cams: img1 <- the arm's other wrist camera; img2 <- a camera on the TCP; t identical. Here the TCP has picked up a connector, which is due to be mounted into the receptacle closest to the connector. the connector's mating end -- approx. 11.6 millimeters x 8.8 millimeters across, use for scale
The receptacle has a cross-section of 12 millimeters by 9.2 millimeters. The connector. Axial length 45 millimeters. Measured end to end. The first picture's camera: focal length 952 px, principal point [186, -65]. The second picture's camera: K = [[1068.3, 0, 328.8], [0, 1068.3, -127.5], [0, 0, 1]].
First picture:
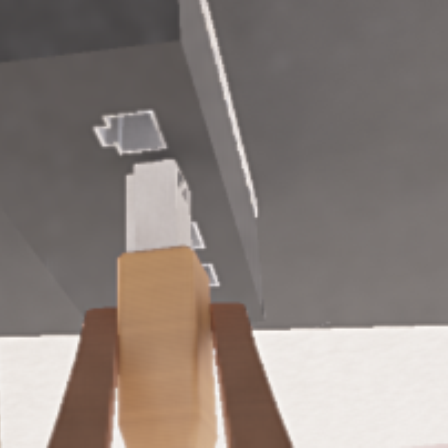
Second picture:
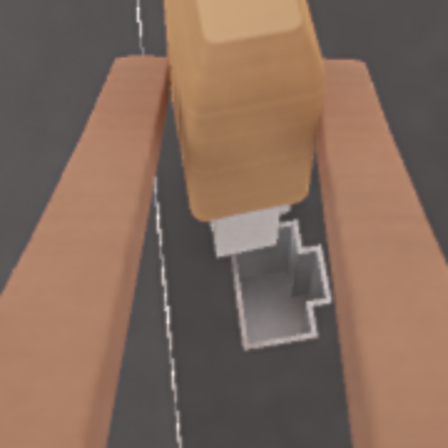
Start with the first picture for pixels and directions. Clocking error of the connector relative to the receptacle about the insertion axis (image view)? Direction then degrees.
CCW 3 deg
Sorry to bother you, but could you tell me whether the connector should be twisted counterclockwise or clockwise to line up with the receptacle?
Clockwise
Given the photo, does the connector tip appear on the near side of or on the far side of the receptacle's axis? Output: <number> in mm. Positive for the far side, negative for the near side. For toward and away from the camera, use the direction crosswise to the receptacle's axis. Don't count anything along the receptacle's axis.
8
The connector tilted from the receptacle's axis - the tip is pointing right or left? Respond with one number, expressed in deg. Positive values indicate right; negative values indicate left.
0
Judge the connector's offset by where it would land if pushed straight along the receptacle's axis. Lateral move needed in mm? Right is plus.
-4 mm
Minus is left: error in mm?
4 mm
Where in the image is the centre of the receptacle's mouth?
[135, 132]
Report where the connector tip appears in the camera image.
[162, 176]
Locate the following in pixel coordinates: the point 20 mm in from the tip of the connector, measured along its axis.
[165, 297]
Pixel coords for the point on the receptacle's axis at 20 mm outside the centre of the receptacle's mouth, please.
[136, 253]
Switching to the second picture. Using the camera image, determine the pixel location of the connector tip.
[236, 201]
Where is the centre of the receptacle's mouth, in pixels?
[271, 282]
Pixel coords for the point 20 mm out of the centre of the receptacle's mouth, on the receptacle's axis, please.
[278, 213]
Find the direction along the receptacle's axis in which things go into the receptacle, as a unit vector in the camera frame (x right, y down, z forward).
[-0.08, 0.63, 0.77]
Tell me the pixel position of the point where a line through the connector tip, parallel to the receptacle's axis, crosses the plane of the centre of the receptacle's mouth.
[236, 215]
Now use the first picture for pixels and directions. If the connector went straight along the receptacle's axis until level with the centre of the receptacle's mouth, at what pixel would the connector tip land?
[161, 153]
